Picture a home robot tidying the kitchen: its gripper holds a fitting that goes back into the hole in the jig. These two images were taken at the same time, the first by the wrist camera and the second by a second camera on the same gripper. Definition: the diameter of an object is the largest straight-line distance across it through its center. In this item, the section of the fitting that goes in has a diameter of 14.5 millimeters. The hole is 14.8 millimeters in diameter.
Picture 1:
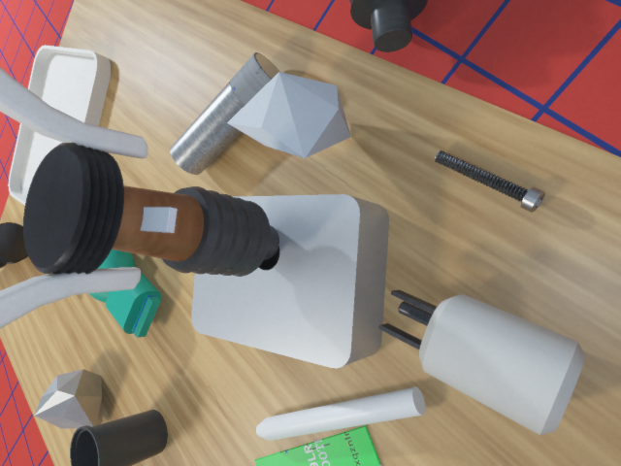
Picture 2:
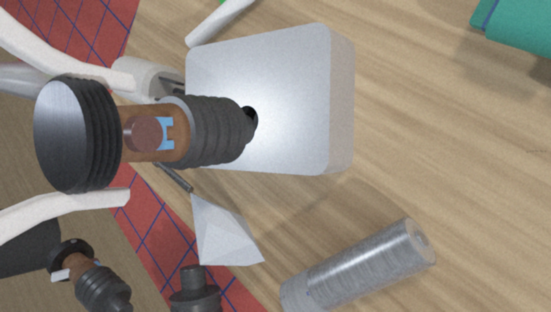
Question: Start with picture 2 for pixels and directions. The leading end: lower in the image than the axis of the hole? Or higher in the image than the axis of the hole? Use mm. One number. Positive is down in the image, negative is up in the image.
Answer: 4.3

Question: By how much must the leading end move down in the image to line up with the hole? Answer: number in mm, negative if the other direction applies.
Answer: -4.3
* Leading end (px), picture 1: (266, 242)
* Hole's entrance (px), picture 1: (266, 252)
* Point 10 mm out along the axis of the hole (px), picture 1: (249, 251)
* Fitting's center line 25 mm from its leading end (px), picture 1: (221, 234)
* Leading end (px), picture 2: (243, 129)
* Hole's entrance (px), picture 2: (246, 120)
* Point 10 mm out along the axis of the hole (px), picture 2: (232, 119)
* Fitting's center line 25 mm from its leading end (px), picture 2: (205, 131)
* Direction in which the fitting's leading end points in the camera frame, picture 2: [0.57, -0.08, 0.82]
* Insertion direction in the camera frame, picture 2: [0.57, -0.03, 0.82]
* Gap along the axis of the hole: 1.1 mm
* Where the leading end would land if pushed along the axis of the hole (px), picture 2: (245, 129)
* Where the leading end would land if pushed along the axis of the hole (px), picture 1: (268, 242)
